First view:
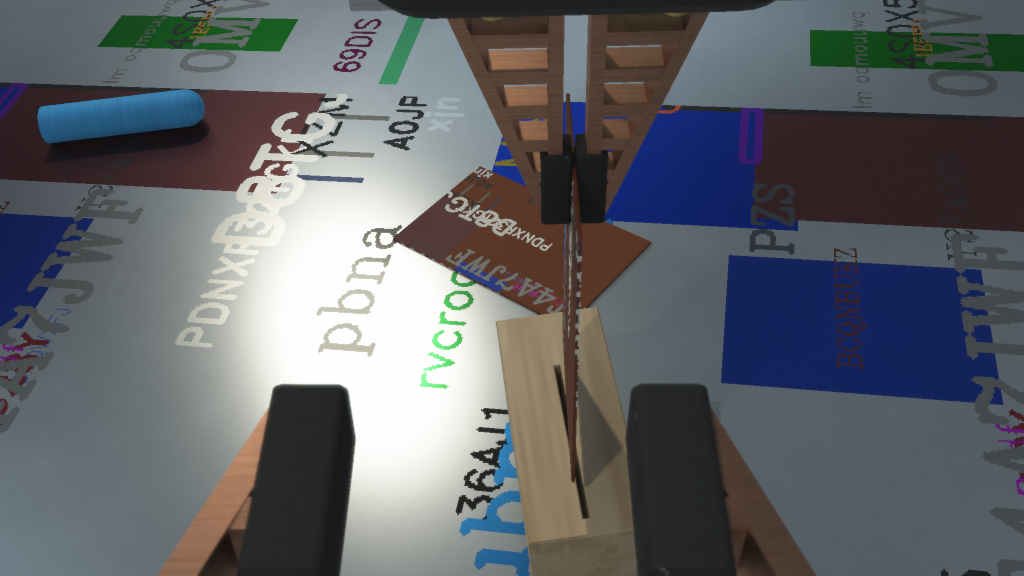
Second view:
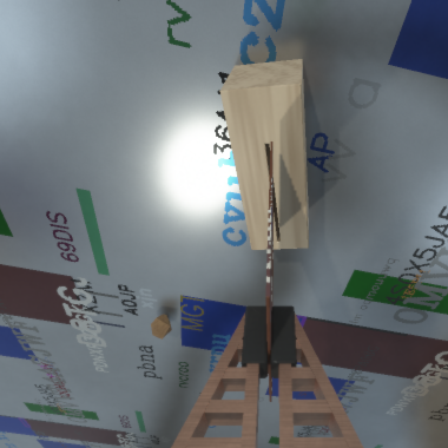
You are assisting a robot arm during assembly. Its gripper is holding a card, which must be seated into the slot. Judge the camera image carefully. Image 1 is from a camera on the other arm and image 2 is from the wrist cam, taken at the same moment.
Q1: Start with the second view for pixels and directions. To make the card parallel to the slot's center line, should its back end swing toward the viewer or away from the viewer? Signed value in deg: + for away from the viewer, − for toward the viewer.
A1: 1
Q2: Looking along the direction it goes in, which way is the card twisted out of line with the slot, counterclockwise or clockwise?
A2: It's twisted 6° clockwise out of line.
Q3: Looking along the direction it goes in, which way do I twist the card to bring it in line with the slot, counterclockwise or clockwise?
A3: Twist it 6° counterclockwise.
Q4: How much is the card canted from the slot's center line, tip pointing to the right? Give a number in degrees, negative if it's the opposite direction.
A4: -4
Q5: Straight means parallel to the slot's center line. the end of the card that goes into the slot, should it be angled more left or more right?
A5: right
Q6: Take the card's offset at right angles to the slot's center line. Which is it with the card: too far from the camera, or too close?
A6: Too close to the camera, 4.9 mm.
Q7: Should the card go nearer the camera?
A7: No
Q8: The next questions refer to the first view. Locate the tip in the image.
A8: x=568, y=404
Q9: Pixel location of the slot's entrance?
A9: x=570, y=436
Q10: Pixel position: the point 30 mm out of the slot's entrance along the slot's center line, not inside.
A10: x=565, y=366
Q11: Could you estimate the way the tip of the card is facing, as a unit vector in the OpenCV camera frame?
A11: [0.02, 0.72, 0.70]
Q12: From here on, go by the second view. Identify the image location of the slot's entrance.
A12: x=273, y=198
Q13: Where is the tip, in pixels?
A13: x=272, y=198
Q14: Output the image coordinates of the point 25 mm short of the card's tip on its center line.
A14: x=271, y=231
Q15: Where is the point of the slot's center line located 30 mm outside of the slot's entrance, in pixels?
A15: x=268, y=235
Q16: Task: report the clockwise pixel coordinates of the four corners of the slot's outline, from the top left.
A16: x=265, y=145, x=269, y=145, x=280, y=240, x=277, y=241
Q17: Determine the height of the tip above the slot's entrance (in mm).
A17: 8.3
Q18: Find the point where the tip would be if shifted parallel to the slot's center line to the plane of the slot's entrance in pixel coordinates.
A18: x=273, y=189
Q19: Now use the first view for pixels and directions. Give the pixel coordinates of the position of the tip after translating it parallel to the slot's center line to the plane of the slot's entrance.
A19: x=569, y=423
